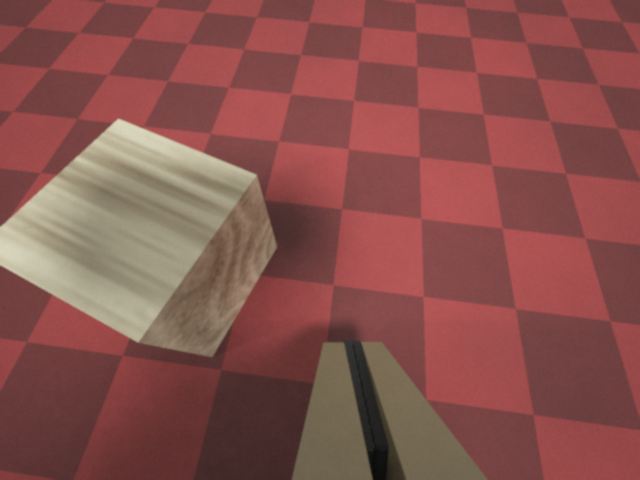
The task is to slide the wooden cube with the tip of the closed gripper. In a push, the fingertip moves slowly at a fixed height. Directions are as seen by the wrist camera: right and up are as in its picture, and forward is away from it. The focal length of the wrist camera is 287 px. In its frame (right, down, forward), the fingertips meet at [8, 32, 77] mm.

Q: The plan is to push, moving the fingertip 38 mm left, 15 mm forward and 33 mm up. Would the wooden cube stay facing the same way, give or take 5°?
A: No.

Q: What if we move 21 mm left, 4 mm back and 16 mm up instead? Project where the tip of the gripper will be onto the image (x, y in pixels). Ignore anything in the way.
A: [270, 301]

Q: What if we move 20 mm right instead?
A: [426, 357]

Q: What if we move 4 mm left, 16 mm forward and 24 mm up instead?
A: [334, 263]

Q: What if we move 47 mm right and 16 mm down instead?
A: [525, 419]
